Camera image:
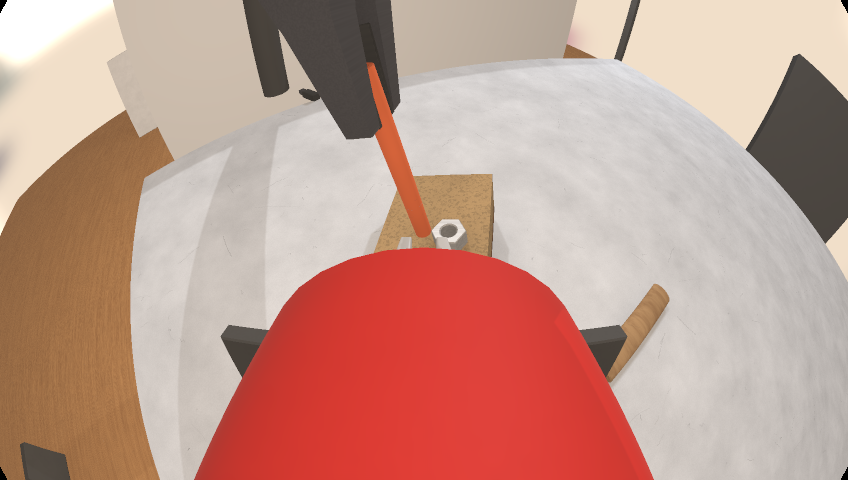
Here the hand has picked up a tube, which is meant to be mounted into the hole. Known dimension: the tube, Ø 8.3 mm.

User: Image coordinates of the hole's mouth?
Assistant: (448,230)

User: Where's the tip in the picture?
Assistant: (423,231)

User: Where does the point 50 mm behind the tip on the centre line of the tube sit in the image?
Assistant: (394,155)

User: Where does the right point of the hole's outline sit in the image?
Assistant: (456,228)

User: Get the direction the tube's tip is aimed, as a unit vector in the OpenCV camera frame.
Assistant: [0.22, 0.57, 0.79]

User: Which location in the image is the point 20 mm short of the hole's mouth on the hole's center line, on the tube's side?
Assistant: (442,203)

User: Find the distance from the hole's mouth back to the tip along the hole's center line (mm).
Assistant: 7 mm

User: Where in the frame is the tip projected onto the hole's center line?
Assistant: (446,221)

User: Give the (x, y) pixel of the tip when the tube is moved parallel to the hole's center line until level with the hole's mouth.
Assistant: (426,240)

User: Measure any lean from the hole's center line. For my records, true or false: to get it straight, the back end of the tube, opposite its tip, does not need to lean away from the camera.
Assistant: False

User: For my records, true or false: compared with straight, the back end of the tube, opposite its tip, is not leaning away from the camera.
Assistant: True

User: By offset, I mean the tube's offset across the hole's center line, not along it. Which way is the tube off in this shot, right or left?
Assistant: It's off to the left.

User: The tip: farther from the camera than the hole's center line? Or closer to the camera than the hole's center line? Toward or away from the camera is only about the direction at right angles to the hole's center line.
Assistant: Closer

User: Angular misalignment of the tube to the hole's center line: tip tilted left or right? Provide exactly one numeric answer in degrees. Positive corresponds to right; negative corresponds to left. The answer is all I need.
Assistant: +2
